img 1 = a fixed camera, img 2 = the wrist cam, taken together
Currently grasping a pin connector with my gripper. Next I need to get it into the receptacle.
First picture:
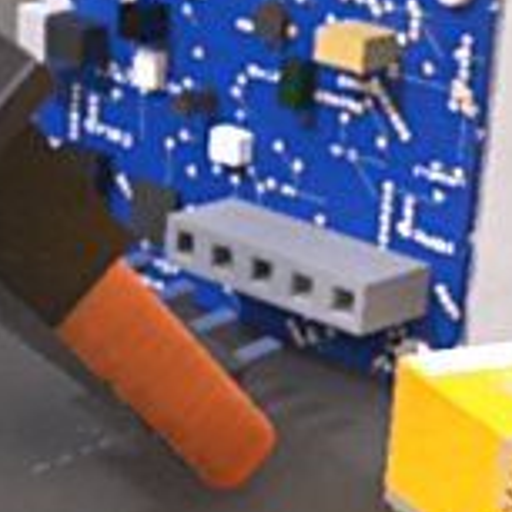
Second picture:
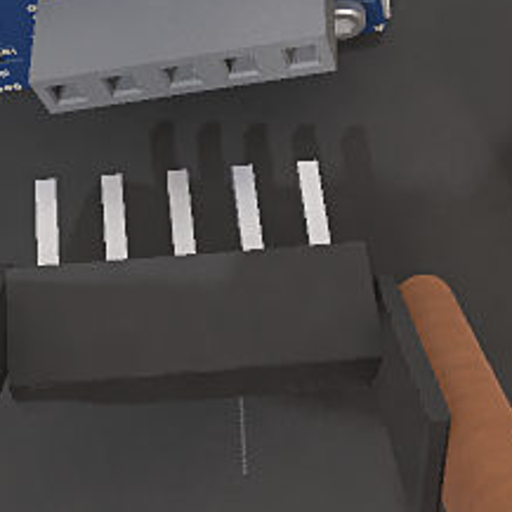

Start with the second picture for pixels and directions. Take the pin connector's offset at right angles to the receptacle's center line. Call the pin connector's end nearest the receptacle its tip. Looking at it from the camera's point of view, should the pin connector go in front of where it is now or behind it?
behind
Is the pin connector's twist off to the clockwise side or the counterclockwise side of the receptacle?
clockwise
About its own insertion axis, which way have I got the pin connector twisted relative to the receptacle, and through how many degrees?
Clockwise, through 18 degrees.
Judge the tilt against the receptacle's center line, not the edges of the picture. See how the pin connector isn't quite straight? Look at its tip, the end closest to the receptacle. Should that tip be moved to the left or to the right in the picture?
Right
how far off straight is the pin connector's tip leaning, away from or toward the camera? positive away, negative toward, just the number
+2°
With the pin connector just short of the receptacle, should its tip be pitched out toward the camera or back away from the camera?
Out toward the camera
